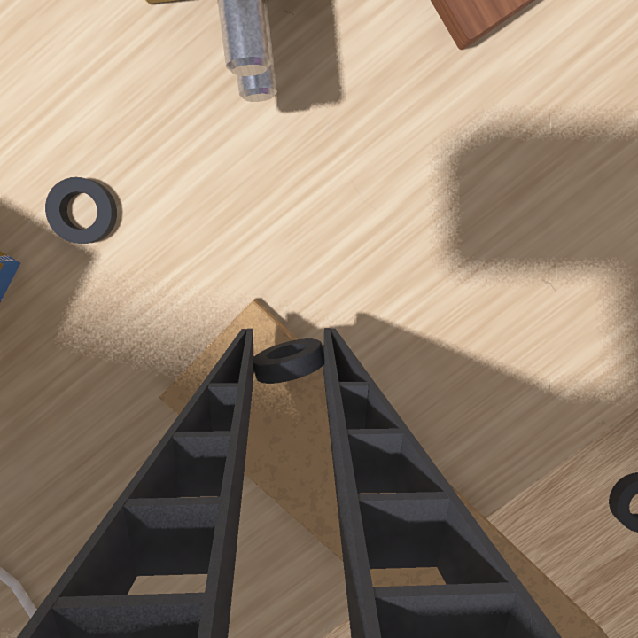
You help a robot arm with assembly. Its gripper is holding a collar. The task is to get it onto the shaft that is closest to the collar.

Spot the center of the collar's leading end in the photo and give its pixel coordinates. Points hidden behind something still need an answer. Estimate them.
[286, 351]
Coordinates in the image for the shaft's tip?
[258, 97]
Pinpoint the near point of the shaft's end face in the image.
[258, 93]
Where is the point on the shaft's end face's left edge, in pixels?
[244, 99]
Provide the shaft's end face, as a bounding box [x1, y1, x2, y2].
[244, 93, 273, 101]
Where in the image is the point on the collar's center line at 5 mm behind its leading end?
[290, 367]
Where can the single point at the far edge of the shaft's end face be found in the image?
[259, 101]
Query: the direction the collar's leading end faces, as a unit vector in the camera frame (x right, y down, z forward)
[-0.24, -0.94, -0.23]
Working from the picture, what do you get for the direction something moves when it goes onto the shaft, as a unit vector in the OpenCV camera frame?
[-0.11, -0.98, -0.15]
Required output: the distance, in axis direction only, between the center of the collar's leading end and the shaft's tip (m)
0.070 m
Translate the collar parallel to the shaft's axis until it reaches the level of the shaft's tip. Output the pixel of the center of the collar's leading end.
[255, 93]
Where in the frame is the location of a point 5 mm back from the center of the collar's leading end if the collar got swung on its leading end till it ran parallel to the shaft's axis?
[288, 368]
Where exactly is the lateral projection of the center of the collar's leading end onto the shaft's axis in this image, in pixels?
[288, 347]
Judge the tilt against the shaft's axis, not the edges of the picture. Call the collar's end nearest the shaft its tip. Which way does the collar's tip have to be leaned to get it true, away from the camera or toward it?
Away
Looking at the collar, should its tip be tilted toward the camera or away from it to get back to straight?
away
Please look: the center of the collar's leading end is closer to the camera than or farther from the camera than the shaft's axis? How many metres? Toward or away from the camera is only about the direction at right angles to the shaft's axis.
closer, 0.005 m
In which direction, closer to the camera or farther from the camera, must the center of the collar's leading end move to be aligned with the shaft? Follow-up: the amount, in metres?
farther, 0.005 m
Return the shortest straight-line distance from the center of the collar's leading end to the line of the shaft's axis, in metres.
0.005 m
